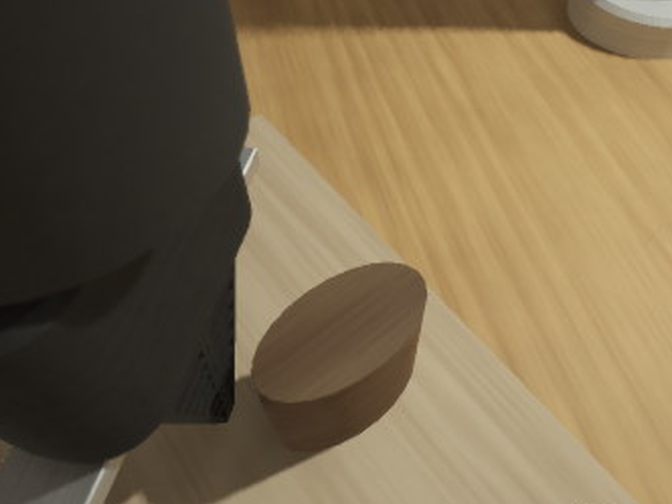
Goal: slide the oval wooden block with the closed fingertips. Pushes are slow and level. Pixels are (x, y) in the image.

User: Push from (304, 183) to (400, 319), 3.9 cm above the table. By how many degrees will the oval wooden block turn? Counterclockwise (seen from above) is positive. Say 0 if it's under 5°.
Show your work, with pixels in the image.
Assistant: In the image, it goes mostly down.
The center of mass is at (344, 361). Projected to the push's height, it's at (343, 336).
The push's line passes right of the center of mass.
Pushing down, right of the center of mass, turns it clockwise.
Answer: -41
